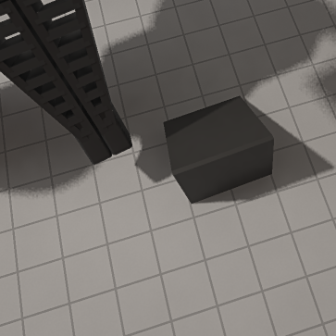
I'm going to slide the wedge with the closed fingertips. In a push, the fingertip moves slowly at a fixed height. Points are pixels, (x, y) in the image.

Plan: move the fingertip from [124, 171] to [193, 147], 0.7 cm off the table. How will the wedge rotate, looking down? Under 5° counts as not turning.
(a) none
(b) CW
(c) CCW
b

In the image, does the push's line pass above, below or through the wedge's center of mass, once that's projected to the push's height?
Above it

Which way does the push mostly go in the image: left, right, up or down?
right
